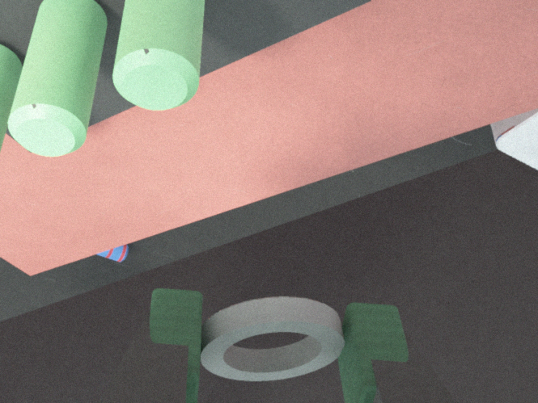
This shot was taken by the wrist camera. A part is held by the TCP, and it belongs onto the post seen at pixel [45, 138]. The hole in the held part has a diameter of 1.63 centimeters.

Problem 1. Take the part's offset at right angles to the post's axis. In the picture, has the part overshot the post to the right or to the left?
It has overshot to the right.
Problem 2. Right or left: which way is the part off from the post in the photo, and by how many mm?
Right, 44 mm
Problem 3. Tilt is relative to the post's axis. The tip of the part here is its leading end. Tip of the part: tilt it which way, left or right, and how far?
7° to the right
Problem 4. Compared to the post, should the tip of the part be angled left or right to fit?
Right.
